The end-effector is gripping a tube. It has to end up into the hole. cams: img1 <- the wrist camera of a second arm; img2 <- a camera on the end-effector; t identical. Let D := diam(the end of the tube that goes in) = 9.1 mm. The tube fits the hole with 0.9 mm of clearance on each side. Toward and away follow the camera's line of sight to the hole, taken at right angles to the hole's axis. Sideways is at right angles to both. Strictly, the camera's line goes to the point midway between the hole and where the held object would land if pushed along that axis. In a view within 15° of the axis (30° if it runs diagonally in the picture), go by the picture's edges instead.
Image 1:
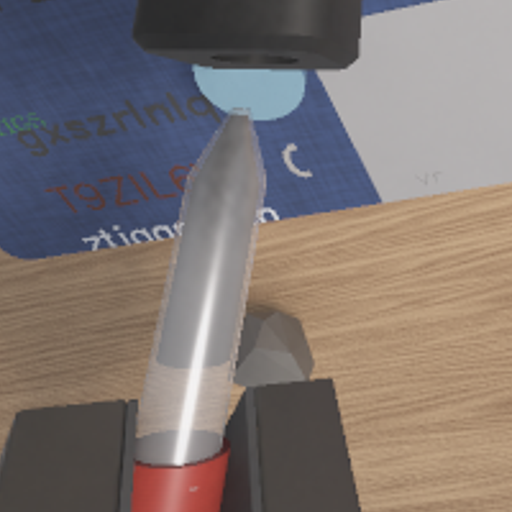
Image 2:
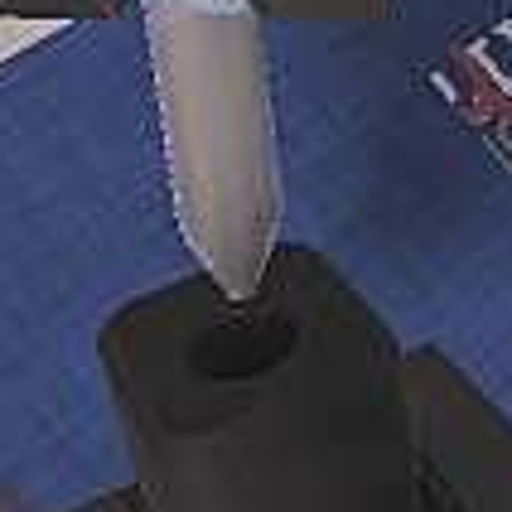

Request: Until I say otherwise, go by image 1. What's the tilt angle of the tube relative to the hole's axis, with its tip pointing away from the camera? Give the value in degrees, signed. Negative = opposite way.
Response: 1
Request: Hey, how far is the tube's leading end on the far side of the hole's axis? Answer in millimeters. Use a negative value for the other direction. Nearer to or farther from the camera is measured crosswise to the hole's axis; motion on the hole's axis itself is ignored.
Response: -0.8
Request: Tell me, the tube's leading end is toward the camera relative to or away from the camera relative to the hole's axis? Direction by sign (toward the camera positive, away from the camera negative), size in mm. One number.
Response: 0.8
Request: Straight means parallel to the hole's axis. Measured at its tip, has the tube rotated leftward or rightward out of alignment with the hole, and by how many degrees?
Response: Rightward, 4°
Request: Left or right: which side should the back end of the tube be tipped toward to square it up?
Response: Right
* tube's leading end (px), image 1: [241, 108]
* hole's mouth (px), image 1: [256, 59]
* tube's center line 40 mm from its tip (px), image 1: [167, 498]
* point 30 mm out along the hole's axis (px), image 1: [226, 319]
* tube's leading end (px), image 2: [242, 292]
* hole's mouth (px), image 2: [242, 341]
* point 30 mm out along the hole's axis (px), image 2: [177, 67]
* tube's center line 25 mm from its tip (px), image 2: [209, 56]
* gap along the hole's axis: 6.2 mm
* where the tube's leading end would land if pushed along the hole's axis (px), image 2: [254, 344]
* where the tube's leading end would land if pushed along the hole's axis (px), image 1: [247, 58]
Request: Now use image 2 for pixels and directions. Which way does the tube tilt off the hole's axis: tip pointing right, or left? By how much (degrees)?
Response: left, 4 deg
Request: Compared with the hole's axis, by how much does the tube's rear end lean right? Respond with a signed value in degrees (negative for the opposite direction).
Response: 4
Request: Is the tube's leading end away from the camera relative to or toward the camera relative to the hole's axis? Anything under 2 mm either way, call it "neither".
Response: neither
